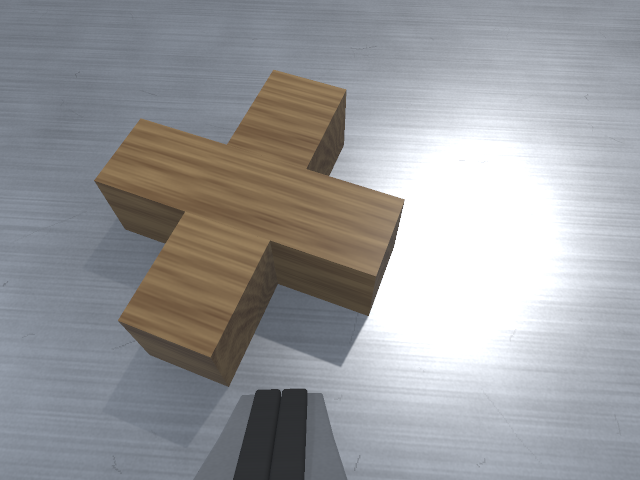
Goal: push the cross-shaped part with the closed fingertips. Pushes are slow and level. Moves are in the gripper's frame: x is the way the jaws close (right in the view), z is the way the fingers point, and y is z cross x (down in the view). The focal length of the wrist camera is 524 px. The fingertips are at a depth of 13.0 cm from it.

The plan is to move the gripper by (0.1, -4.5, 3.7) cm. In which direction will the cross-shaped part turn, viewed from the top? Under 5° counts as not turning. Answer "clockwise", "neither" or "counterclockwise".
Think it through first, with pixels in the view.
The push goes from (282, 420) to (287, 222).
In the view, it goes mostly up.
The center of mass is at (252, 215).
The push's line passes right of the center of mass.
Pushing up, right of the center of mass, turns it counterclockwise.
Answer: counterclockwise

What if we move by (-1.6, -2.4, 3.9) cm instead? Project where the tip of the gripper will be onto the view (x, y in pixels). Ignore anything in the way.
(236, 288)

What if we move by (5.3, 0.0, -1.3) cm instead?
(517, 443)

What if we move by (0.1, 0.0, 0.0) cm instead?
(285, 420)
